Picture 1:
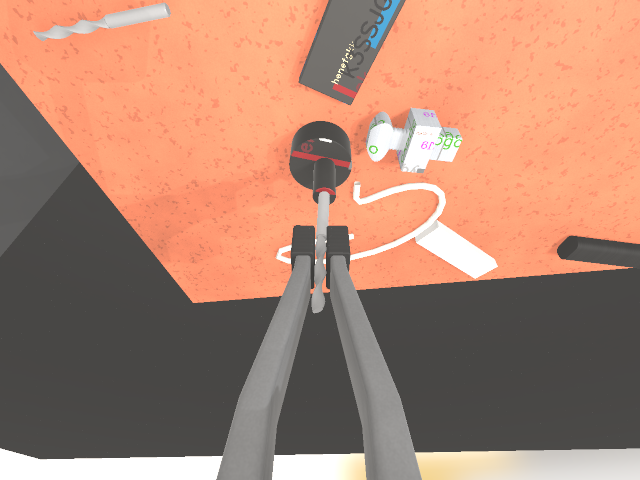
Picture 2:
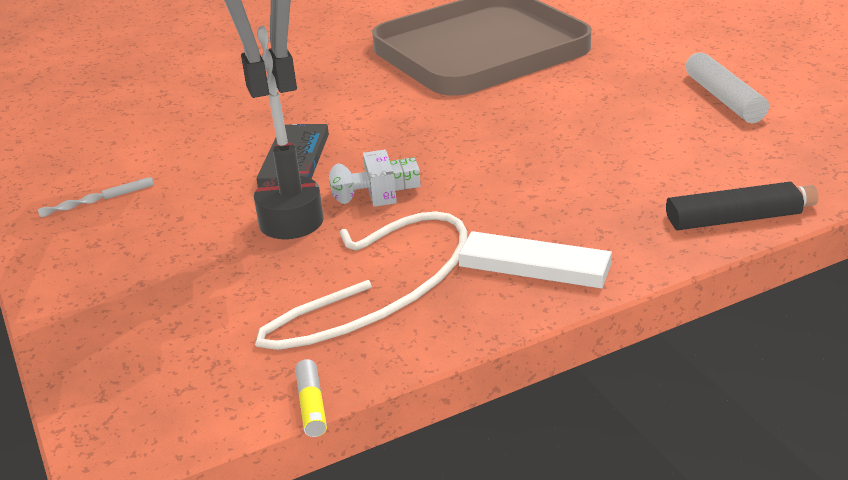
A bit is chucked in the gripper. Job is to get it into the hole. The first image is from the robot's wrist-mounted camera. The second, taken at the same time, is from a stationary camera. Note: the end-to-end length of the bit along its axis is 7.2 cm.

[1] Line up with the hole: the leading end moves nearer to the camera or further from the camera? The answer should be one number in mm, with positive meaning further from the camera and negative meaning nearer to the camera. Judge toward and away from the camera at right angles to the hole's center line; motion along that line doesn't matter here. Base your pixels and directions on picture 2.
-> -3

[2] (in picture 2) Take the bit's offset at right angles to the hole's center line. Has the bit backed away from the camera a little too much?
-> Yes
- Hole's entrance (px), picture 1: [324, 197]
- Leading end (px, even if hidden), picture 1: [324, 194]
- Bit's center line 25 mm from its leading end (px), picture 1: [322, 227]
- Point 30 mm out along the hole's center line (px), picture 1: [323, 236]
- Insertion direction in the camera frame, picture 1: [0.02, -0.74, 0.68]
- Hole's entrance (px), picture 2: [284, 147]
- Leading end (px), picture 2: [282, 143]
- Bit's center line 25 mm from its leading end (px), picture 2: [275, 105]
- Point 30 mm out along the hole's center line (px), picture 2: [276, 100]
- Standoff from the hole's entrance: 1 mm
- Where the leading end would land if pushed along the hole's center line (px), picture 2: [283, 145]
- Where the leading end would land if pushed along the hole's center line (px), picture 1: [324, 193]

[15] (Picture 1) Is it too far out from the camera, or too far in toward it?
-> Too far in toward the camera, 3 mm.

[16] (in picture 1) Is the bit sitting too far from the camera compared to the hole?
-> No
